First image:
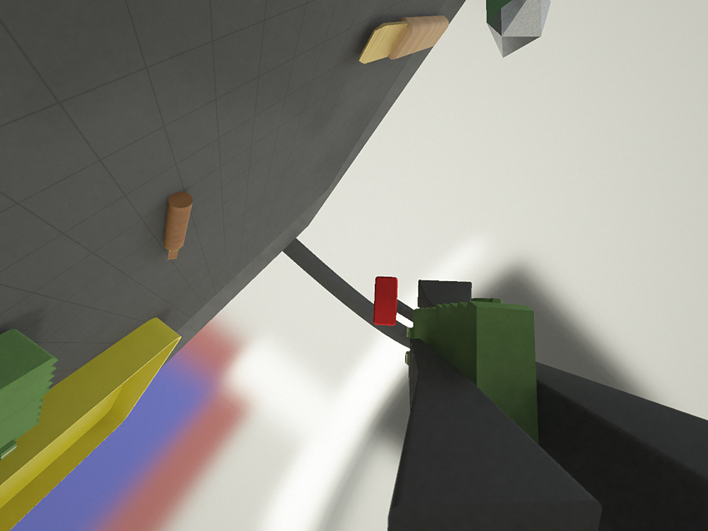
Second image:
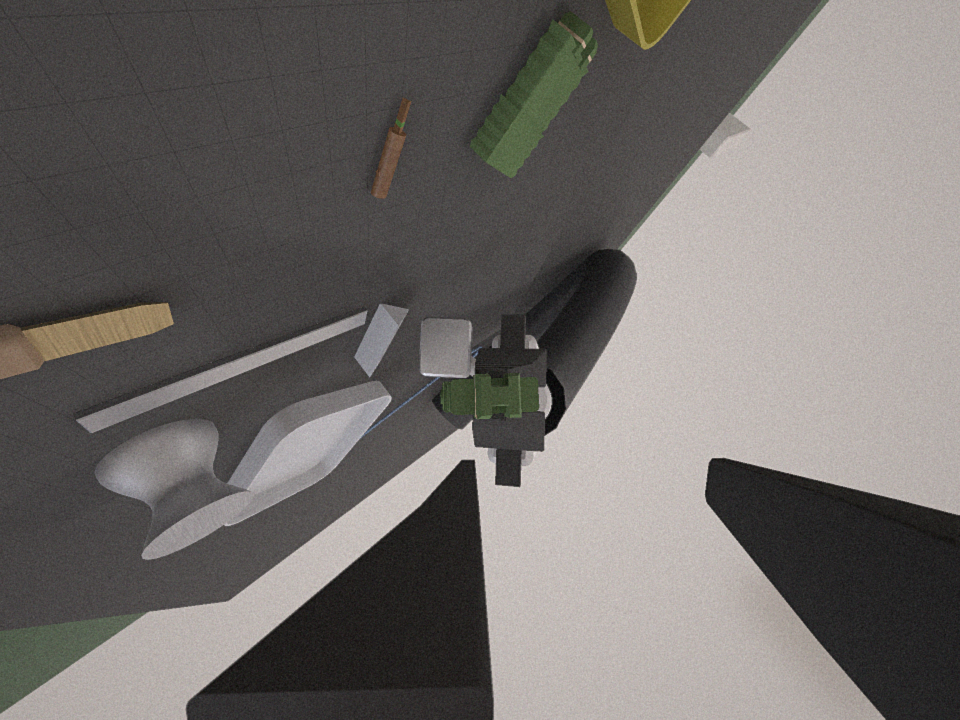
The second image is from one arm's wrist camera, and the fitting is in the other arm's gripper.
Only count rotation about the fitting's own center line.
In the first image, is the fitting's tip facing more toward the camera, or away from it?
away
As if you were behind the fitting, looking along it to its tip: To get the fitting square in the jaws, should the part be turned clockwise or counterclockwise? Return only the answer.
counterclockwise
